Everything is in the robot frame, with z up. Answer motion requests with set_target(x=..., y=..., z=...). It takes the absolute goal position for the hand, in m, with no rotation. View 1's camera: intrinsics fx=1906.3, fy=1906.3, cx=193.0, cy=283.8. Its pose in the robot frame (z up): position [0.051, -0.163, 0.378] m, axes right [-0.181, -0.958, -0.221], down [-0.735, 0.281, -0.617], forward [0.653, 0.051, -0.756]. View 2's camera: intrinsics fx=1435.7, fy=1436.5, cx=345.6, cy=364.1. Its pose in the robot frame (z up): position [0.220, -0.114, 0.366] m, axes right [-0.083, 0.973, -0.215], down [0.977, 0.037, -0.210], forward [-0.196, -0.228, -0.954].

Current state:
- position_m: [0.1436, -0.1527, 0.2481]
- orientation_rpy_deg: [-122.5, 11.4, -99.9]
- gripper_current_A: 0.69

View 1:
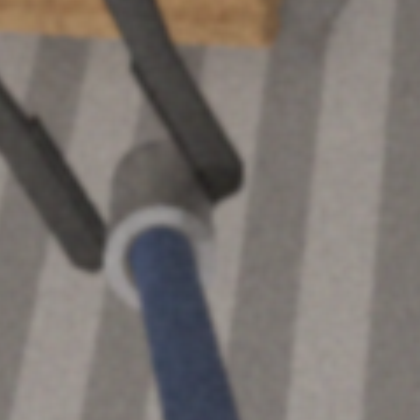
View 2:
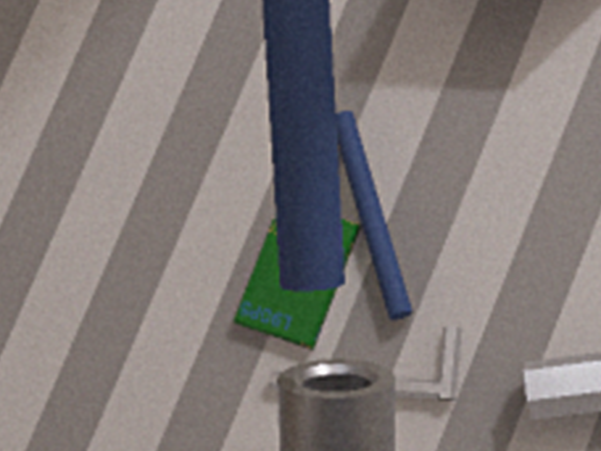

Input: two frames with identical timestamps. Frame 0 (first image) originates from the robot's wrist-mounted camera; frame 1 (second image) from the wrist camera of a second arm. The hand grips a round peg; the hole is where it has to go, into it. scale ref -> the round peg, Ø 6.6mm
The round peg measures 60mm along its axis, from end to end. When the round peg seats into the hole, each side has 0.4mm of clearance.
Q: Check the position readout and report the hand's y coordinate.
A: -0.1527 m
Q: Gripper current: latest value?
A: 0.69 A
